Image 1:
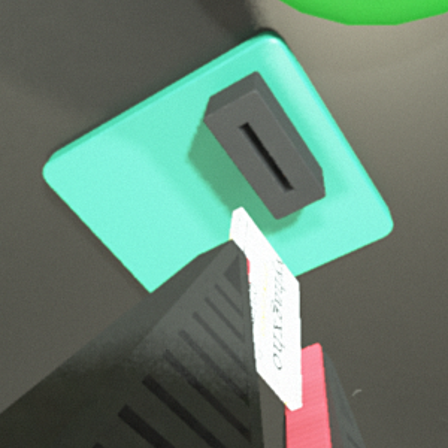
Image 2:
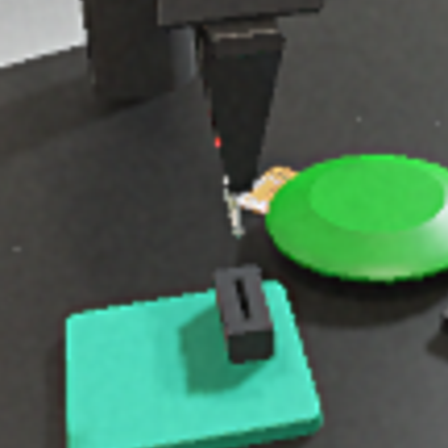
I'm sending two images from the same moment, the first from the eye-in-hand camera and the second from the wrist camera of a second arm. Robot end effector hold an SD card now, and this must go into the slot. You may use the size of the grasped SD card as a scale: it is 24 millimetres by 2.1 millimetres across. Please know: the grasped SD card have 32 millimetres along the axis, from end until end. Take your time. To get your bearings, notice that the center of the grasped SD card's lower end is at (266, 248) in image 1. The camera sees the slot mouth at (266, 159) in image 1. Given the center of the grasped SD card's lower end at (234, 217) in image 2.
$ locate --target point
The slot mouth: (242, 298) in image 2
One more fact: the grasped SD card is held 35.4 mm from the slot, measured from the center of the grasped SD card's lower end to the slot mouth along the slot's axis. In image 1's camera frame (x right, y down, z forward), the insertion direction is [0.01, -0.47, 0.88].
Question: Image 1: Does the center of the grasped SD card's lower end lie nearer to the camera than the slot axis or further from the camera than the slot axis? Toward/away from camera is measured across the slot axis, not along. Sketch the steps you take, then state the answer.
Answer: Image 1: leading end at (266, 248), slot at (266, 159)
Image 2: leading end at (234, 217), slot at (242, 298)
Let g be the gap along the axis, d the offset away from image 1's camera, and s the offset to the right in image 1
s ≈ 0.5 mm
In image 1 it looks 19.5 mm out along the axis: 0.51 g + 0.86 d = 19.5
In image 2 it looks 27.2 mm out along the axis: 0.79 g - 0.54 d - 0.28 s = 27.2
Solving: g = 35.7 mm, d = 1.5 mm
So: Further
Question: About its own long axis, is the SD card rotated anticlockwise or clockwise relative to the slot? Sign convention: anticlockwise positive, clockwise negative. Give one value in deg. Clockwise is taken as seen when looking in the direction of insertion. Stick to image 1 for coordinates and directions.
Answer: 0
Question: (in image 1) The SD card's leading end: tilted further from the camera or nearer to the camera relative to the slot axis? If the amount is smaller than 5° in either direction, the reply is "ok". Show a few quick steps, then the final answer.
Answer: If it were straight, the SD card would be seen about 40° from end-on
It's seen about 39° from end-on
Its rear end leans 40 - 39 = 1° nearer to the camera, so its leading end points further from the camera
So: ok
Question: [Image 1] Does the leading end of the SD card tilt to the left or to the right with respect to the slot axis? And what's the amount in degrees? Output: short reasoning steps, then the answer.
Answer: Leading end at (266, 248)
30 mm back along its center line: (261, 358)
If it were straight, that would be at (264, 361)
The difference has a component of 3.1 px to the left
At about 5.77 px/mm, that's 3.1 / 5.77 = 0.5 mm
Its rear end leans asin(0.5 / 30) = 1° that way, so its leading end points to the right
So: 1° right
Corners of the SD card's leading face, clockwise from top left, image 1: (233, 211), (241, 207), (298, 282), (290, 286)
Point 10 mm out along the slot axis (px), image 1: (266, 179)
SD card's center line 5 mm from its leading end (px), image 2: (233, 204)
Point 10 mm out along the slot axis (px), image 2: (240, 275)
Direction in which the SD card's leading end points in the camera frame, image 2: [-0.01, 0.75, 0.66]
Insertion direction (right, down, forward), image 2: [-0.02, 0.73, 0.68]
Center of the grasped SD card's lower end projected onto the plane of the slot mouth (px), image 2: (242, 300)
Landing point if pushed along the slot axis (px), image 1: (268, 164)
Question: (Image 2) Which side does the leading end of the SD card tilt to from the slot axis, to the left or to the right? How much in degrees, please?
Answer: 0°
